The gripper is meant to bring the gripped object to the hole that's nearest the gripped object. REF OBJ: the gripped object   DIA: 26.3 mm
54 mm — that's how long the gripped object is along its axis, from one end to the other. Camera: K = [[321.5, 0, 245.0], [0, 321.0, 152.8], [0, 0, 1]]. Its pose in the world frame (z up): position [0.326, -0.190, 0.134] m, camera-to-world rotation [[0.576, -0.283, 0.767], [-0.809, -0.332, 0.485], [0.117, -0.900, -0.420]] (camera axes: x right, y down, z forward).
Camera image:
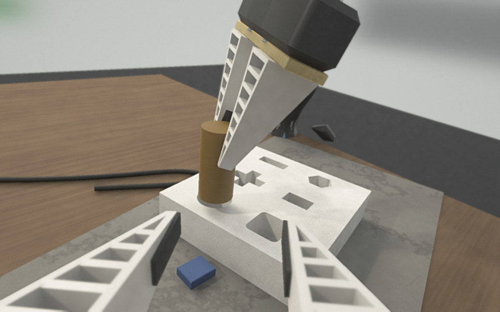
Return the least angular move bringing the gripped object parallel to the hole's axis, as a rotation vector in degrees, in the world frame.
[1, 0, 0]
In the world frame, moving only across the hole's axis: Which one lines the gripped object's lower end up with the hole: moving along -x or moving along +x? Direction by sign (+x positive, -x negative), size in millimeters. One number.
8
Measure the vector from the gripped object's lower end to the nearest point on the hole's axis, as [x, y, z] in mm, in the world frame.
[7.7, 6.4, 0.0]
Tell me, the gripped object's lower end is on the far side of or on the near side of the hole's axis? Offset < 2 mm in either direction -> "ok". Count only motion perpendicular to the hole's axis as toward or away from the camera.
Near side
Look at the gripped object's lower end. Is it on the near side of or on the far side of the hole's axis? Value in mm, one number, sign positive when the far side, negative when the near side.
-10
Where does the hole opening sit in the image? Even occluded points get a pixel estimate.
[214, 197]
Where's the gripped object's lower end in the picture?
[215, 194]
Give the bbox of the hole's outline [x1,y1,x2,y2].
[196, 188, 232, 208]
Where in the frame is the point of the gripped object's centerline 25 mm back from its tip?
[217, 164]
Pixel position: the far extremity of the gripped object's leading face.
[216, 185]
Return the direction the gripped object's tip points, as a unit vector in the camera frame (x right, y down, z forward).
[-0.10, 0.91, 0.40]
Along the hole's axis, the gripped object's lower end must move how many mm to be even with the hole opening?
10 mm
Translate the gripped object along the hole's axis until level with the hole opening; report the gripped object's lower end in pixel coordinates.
[214, 205]
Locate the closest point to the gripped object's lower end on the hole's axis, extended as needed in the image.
[215, 187]
